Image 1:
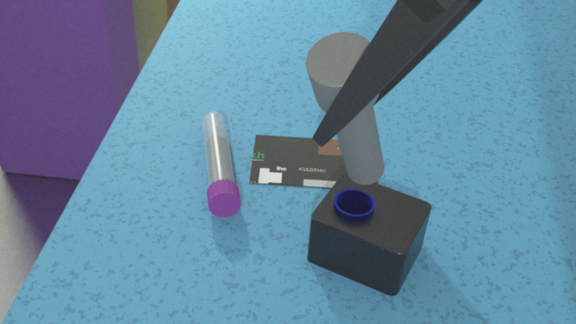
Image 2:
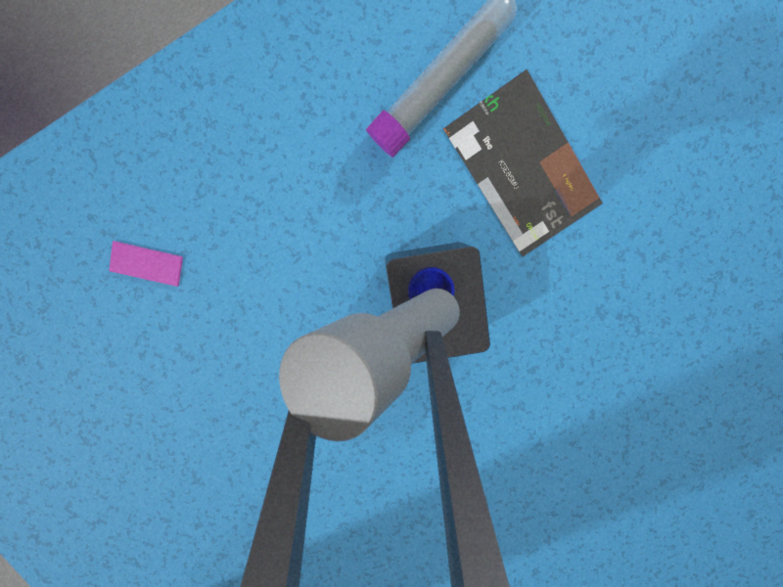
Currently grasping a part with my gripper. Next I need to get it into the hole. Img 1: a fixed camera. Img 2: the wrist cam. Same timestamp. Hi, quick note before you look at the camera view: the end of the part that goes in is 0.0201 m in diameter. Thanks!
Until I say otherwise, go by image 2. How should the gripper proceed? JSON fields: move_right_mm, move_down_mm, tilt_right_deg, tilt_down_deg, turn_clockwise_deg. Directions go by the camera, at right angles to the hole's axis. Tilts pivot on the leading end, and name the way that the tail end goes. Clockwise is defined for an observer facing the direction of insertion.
{"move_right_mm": 0.1, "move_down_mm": -4.0, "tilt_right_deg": 26, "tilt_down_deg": 0, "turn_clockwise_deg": 0}
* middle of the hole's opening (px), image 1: (354, 202)
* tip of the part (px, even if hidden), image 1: (366, 169)
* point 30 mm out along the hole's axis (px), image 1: (360, 160)
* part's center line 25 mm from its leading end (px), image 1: (360, 145)
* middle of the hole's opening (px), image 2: (431, 291)
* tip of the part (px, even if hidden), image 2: (438, 310)
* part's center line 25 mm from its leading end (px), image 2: (419, 323)
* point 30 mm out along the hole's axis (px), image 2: (440, 303)
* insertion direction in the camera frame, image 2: [-0.03, -0.20, 0.98]
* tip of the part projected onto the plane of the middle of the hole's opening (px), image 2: (431, 298)
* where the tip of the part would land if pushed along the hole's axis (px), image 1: (360, 205)
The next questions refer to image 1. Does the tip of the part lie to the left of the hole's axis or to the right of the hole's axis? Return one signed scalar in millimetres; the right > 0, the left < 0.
+3.5
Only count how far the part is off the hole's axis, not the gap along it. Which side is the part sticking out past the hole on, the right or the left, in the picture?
right
